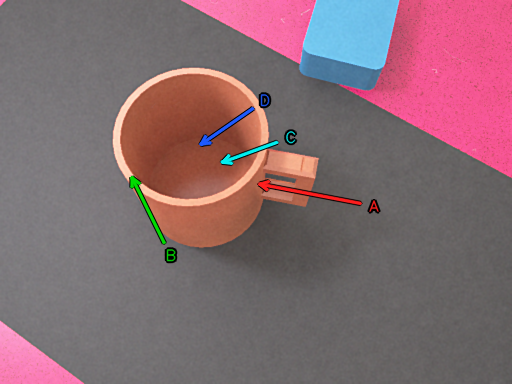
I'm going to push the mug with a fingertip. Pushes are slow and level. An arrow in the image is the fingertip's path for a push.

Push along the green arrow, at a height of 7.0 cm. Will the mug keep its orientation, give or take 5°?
No.
